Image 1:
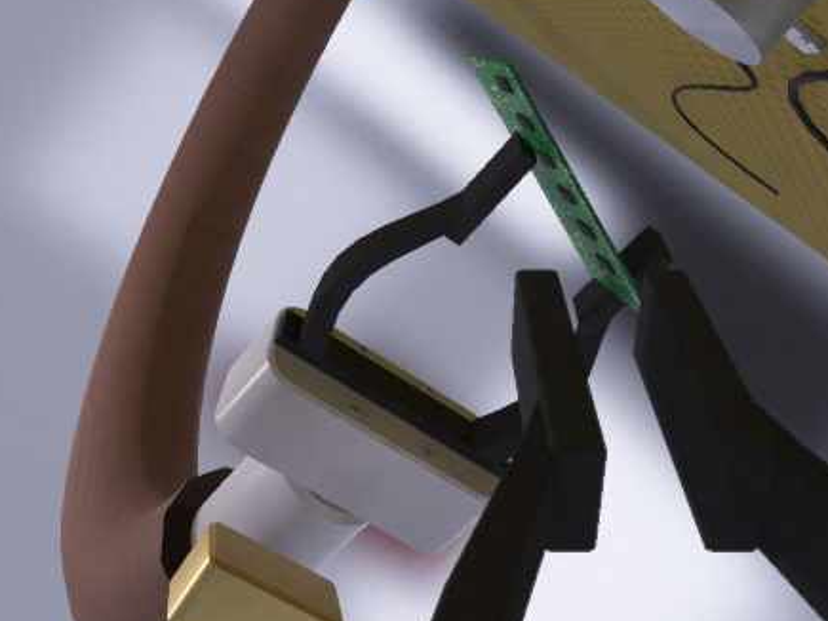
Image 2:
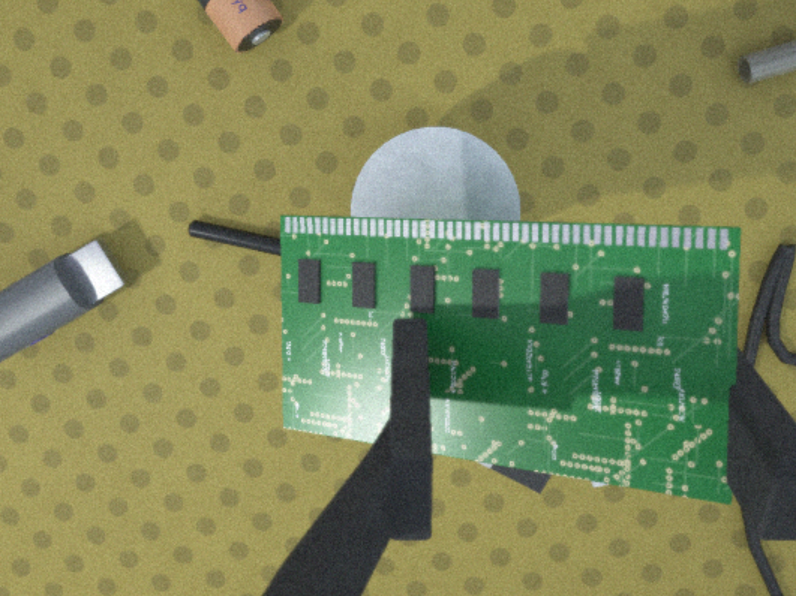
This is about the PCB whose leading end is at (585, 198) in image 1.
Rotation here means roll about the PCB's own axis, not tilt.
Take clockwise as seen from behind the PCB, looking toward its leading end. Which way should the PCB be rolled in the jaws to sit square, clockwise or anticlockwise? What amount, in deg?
23° clockwise

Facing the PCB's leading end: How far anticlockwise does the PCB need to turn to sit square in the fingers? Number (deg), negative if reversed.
23

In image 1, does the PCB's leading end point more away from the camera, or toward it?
Toward
